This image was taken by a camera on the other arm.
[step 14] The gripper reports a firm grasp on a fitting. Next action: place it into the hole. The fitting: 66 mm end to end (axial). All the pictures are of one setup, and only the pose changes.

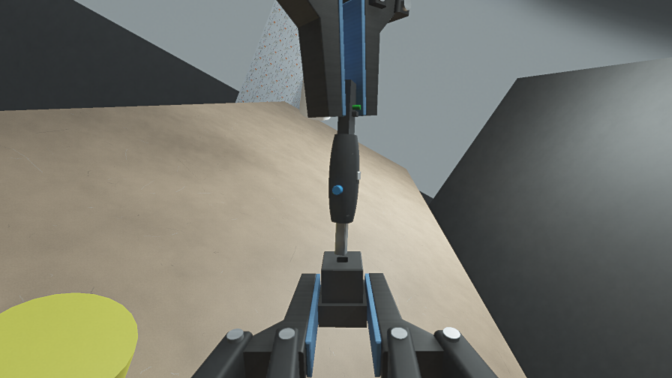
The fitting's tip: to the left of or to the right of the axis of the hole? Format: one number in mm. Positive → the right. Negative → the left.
-0.5
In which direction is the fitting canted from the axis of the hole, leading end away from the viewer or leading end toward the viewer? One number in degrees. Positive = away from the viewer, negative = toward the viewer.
-8
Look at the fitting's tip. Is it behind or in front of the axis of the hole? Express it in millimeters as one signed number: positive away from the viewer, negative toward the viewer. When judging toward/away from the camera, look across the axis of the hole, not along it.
1.1

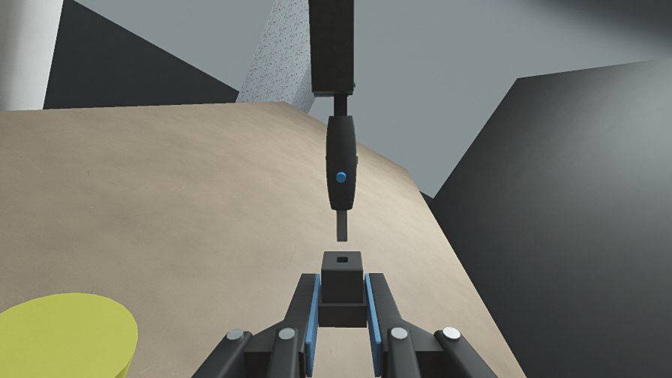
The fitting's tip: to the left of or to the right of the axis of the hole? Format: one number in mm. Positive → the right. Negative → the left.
0.0
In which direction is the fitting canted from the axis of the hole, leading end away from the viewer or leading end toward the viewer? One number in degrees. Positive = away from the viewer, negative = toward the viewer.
0
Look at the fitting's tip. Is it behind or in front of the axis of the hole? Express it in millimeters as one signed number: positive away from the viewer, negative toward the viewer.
0.0

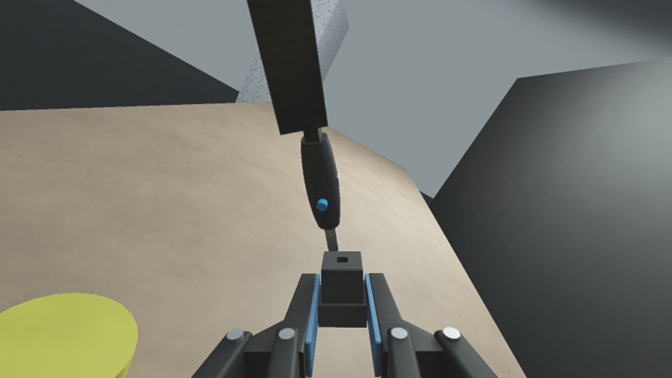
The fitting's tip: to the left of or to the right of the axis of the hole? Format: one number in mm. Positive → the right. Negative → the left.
-3.4
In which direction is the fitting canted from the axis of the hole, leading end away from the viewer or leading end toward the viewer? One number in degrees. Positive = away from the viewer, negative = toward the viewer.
19
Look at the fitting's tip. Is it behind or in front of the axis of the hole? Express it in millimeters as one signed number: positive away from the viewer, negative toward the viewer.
1.2

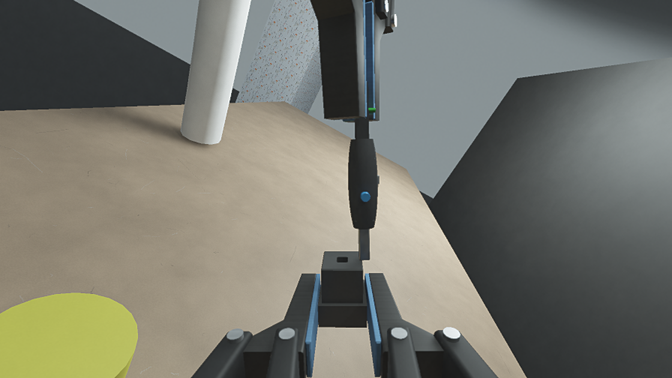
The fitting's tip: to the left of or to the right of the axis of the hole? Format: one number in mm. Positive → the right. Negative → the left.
8.7
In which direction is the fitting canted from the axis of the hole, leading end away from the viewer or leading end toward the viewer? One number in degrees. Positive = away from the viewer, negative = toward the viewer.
-5
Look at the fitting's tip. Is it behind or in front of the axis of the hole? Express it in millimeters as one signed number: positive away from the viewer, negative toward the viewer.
0.6

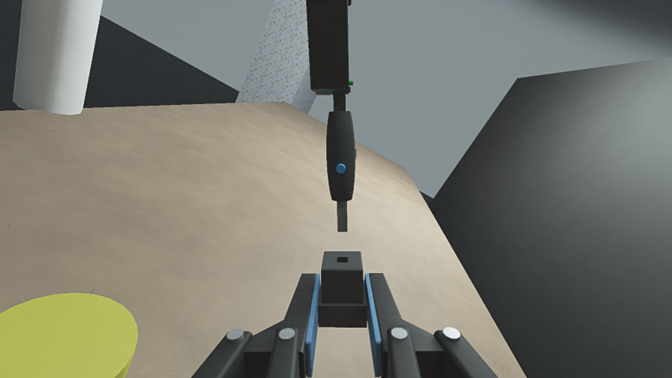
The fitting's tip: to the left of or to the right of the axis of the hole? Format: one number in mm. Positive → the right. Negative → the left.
0.2
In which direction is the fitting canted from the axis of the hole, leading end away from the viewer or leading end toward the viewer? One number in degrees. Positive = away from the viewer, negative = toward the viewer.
-3
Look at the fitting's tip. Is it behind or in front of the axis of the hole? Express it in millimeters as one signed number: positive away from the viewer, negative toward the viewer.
5.5

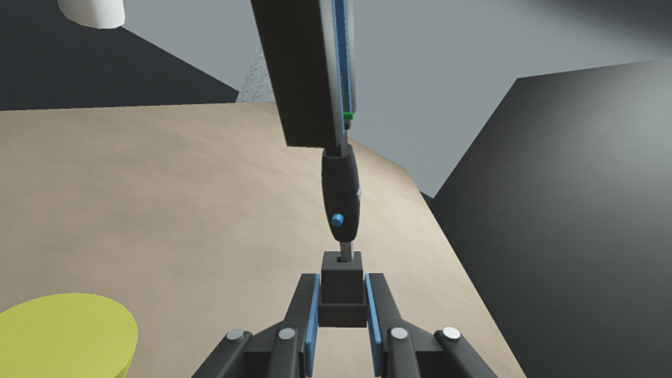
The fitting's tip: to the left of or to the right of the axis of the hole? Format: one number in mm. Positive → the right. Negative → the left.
2.1
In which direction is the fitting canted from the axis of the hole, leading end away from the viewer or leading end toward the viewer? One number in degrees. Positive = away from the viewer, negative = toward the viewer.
24
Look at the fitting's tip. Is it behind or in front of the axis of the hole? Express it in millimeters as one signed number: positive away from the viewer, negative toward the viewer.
-3.9

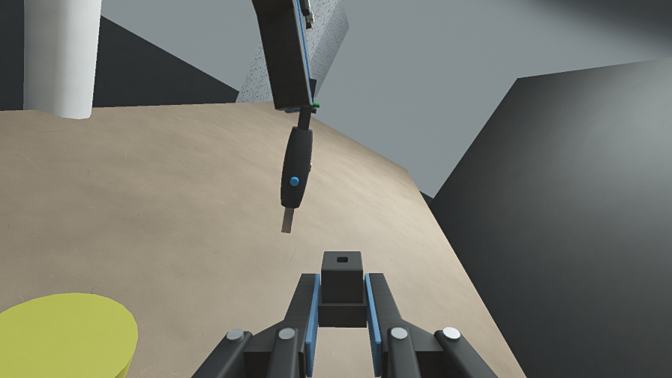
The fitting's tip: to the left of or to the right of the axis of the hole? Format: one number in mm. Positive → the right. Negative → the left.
-23.3
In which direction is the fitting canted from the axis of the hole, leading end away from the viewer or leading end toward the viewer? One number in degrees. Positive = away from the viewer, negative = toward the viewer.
5
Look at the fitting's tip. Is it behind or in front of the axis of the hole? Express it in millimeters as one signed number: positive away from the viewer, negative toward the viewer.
21.4

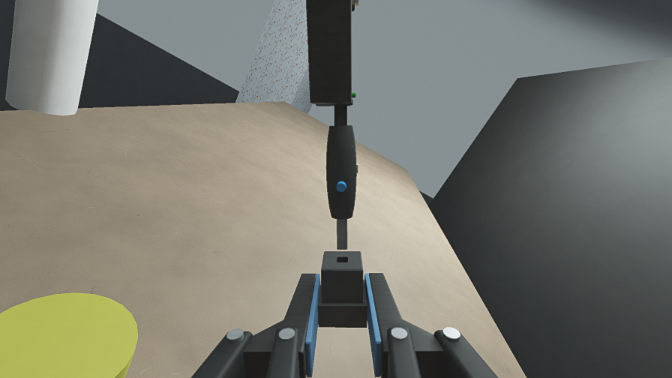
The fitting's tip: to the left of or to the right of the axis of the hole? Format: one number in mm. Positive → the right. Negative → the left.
0.0
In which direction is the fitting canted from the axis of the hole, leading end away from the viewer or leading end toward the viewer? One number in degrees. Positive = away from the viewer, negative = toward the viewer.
0
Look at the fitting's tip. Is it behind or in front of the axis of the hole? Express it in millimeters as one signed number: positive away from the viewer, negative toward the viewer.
0.0
